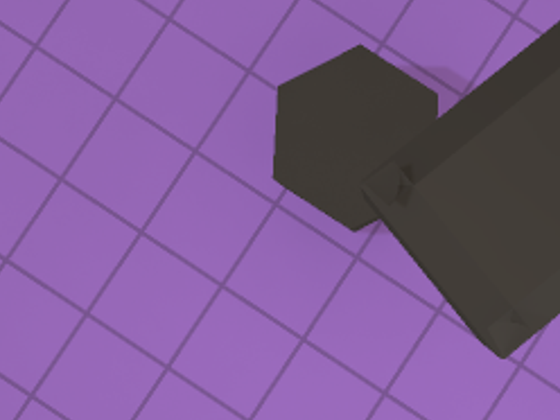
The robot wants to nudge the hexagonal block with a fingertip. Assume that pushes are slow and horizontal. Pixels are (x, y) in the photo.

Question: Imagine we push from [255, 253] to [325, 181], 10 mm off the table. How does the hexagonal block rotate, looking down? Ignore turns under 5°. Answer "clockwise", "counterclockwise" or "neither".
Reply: neither
